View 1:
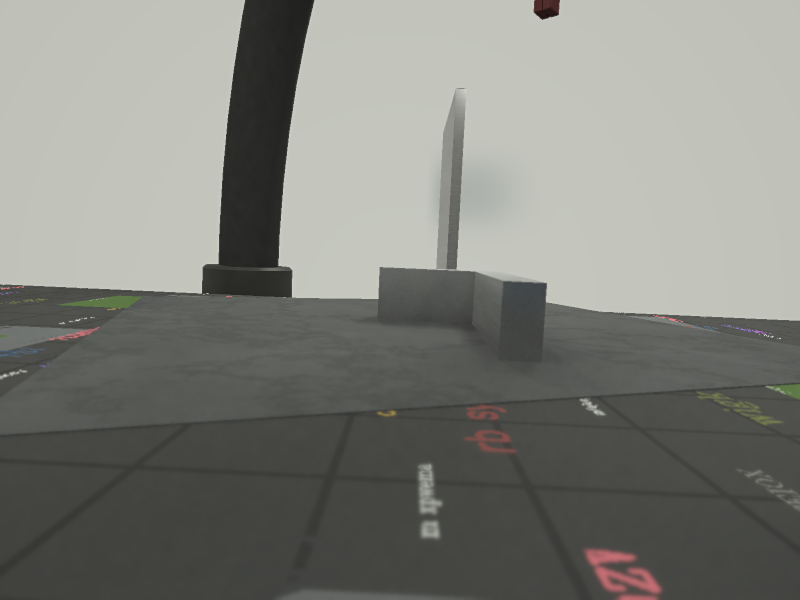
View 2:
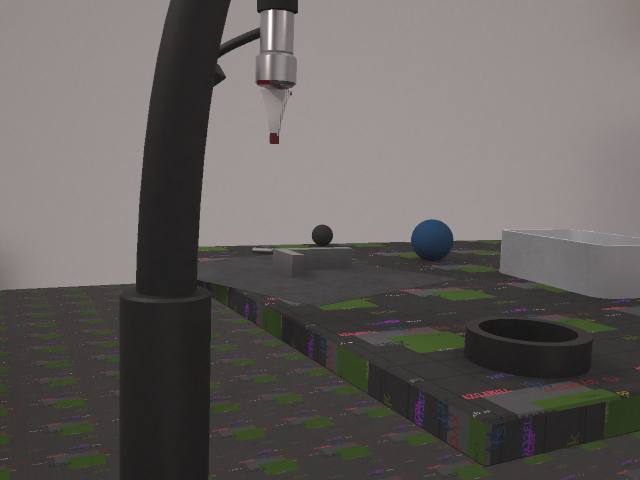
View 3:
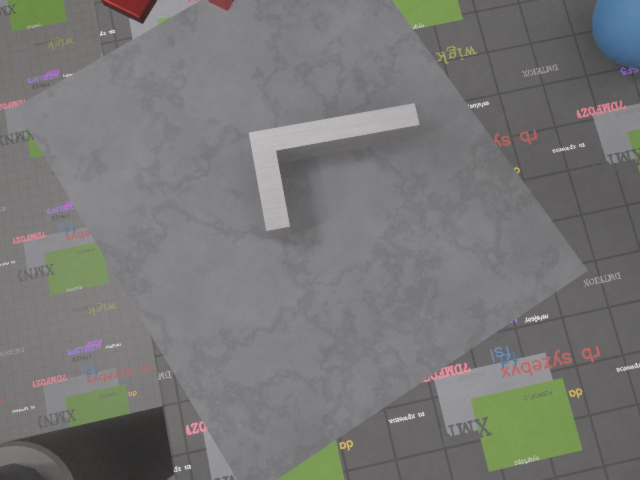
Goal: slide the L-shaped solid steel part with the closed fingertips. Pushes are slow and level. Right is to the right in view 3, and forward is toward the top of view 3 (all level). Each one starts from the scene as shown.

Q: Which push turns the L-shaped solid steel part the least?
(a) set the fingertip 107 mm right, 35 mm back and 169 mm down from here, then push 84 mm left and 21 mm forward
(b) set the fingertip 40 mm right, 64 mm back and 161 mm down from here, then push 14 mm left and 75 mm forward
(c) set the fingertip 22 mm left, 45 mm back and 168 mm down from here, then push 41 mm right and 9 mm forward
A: (c)

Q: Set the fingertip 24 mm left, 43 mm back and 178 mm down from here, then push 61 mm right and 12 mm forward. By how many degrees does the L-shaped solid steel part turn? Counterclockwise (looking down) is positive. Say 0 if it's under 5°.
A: 0

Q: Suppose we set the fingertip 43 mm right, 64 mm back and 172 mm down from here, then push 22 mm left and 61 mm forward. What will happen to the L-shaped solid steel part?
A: It slides, and turns clockwise by about 25° (seen from above).

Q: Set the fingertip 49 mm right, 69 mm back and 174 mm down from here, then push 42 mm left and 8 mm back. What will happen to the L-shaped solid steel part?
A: It slides, and turns clockwise by about 20° (seen from above).

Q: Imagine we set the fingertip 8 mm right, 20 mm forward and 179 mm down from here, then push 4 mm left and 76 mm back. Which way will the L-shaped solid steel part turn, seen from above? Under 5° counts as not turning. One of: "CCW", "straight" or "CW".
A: CCW

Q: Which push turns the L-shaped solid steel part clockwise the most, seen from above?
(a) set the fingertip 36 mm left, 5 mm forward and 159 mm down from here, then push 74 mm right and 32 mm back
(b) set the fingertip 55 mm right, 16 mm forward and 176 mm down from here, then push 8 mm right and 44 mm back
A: (b)

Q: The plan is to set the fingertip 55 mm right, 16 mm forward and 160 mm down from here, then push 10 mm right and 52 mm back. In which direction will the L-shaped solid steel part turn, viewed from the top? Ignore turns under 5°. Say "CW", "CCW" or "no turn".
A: CW

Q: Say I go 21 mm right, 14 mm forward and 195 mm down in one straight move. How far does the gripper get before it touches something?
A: About 188 mm
